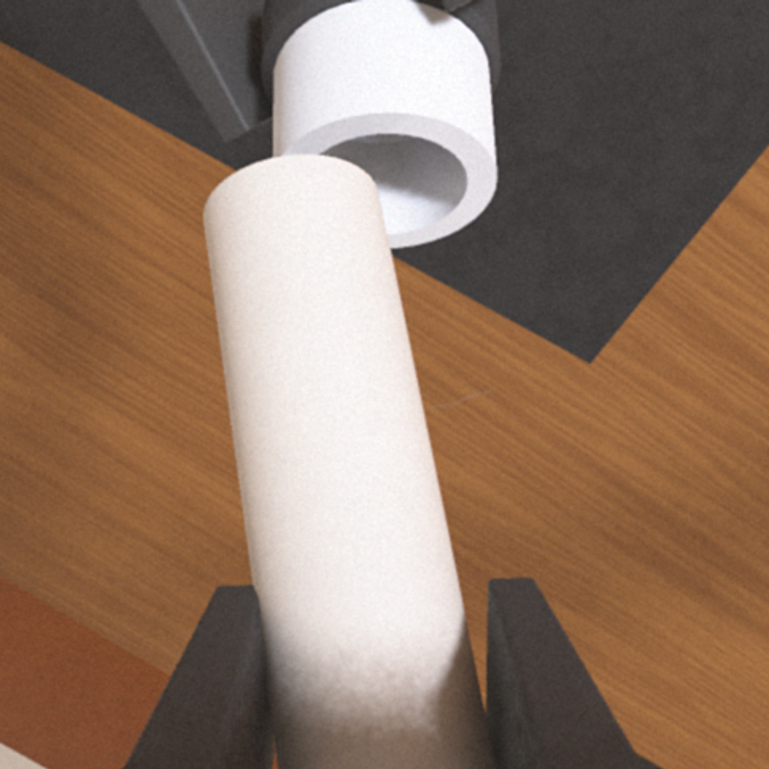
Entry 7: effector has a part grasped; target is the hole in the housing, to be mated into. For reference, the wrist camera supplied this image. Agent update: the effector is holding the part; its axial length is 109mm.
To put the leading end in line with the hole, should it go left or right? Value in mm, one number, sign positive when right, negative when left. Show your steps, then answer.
Leading end at (292, 212), hole at (384, 188)
Gap along the axis ≈ 8.3 mm
Pushed straight in, it lands at (292, 146)
Its miss has a component of 91.4 px left
Scale that way ≈ 8.9 px/mm
Offset = 91.4 / 8.9 = 10.3 mm
Final answer: +10.3
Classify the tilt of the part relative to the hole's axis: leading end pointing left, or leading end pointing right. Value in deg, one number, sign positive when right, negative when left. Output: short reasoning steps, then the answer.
Leading end at (292, 212)
50 mm back along its center line: (373, 690)
If it were straight, that would be at (291, 699)
The difference has a component of 82.5 px right
At about 11.24 px/mm, that's 82.5 / 11.24 = 7.3 mm
Its rear end leans asin(7.3 / 50) = 8° that way, so its leading end points left
Final answer: -8
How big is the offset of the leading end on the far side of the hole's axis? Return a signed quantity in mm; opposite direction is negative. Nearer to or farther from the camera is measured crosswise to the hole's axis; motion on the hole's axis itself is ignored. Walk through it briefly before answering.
Leading end at (292, 212), hole at (384, 188)
Gap along the axis ≈ 8.3 mm
Pushed straight in, it lands at (292, 146)
Its miss has a component of 42.2 px closer to the camera
Scale that way ≈ 5.56 px/mm
Offset = 42.2 / 5.56 = 7.6 mm
Final answer: -7.6
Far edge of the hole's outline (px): (382, 234)
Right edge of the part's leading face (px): (379, 200)
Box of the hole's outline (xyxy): [301, 133, 467, 234]
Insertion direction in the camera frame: [-0.03, -0.95, 0.30]
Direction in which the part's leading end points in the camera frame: [-0.17, -0.94, 0.29]
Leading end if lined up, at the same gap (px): (386, 250)
